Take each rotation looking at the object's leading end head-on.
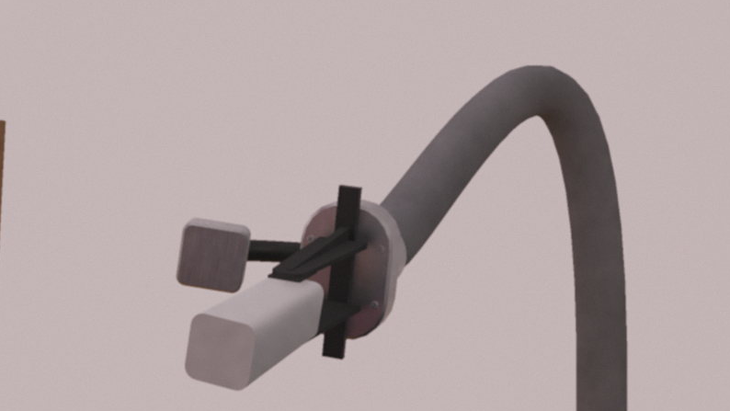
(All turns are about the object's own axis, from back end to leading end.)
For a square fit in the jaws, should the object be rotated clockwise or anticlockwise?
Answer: Anticlockwise
